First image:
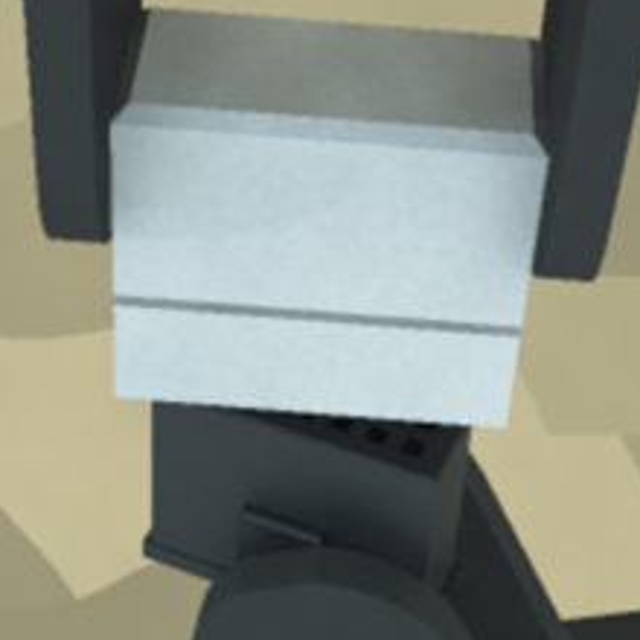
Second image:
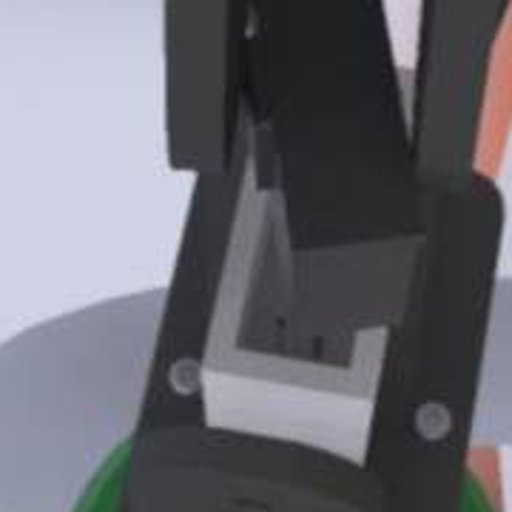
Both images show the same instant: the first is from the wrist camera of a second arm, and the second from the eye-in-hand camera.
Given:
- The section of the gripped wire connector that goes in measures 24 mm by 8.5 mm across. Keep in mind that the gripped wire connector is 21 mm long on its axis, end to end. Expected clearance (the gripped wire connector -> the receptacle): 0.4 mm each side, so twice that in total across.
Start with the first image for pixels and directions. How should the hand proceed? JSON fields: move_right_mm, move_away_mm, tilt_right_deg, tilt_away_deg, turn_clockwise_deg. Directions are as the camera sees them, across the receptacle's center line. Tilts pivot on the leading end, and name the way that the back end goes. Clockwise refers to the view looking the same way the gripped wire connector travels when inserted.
{"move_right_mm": 0.0, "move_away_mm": 0.0, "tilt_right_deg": 0, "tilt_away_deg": 0, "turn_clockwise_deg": 19}

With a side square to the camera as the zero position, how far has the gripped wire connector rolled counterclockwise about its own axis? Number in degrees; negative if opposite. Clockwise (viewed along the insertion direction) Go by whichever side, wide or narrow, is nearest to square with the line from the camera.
20

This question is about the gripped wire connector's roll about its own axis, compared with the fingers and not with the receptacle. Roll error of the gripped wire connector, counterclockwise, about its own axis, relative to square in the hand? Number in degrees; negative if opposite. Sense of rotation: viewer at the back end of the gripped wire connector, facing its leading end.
13
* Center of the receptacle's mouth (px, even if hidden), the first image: (316, 348)
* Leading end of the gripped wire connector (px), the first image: (312, 398)
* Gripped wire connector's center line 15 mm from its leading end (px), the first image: (303, 525)
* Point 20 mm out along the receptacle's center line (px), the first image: (304, 522)
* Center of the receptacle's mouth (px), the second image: (321, 214)
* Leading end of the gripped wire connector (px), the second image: (323, 188)
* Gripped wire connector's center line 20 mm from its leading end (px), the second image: (330, 73)
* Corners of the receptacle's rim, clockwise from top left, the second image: (294, 70), (403, 90), (350, 369), (233, 348)
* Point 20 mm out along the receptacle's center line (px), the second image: (328, 107)
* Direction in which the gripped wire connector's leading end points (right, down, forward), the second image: [-0.06, 0.43, 0.90]
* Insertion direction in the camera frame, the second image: [-0.06, 0.43, 0.90]
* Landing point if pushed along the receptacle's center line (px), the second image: (321, 214)
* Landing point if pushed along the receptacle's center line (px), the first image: (316, 348)
